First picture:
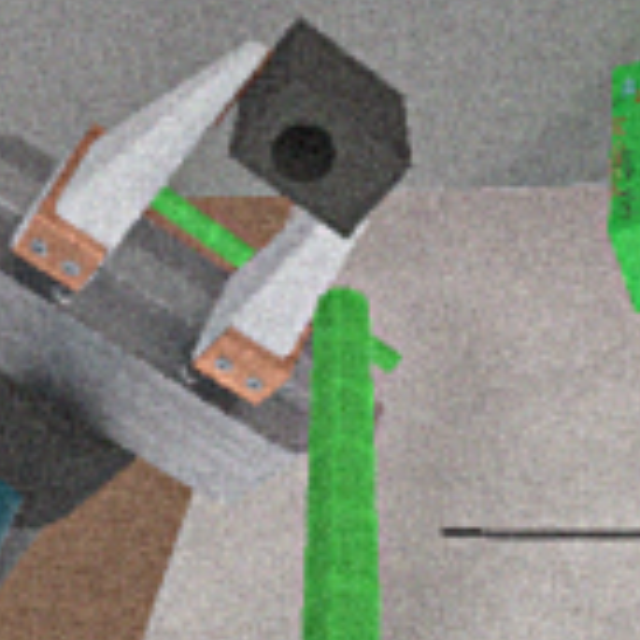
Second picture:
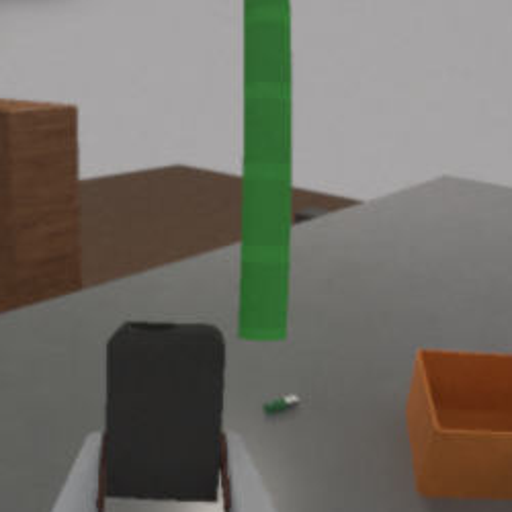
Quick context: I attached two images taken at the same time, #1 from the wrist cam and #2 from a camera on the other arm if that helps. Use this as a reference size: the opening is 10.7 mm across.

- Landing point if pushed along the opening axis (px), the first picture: [342, 307]
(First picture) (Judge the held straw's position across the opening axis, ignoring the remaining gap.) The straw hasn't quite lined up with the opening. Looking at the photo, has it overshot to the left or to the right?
It has overshot to the right.
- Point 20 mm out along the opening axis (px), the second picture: [155, 238]
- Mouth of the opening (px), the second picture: [153, 326]
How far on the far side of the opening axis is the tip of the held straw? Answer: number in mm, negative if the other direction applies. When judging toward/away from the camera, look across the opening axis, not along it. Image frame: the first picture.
+28.2
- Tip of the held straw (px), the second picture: [262, 336]
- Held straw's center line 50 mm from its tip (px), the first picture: [341, 477]
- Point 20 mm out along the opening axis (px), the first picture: [299, 201]
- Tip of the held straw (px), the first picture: [341, 311]
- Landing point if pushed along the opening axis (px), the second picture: [261, 344]
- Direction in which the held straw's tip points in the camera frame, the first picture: [0.01, -0.42, 0.91]
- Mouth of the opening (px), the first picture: [303, 153]
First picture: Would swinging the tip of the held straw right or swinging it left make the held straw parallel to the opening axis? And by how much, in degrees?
0.0°
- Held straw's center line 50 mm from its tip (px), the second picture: [267, 84]
